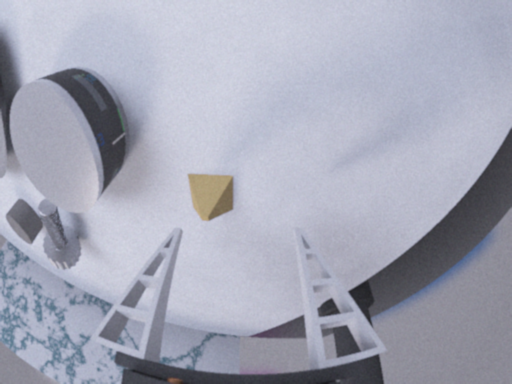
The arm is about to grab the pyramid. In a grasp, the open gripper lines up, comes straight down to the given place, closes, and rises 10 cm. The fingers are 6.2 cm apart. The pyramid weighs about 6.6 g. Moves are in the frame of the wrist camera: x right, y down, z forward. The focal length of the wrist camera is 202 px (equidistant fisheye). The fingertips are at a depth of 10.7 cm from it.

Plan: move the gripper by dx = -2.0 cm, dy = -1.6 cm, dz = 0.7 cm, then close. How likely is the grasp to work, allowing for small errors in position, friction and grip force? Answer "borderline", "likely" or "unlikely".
borderline

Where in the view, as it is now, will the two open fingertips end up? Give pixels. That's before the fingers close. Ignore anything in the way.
(156, 200) and (257, 200)

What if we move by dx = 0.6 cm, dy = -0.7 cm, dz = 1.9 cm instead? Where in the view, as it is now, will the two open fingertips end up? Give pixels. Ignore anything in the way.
(200, 214) and (297, 213)

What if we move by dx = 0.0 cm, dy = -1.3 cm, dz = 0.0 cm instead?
(181, 206) and (294, 205)
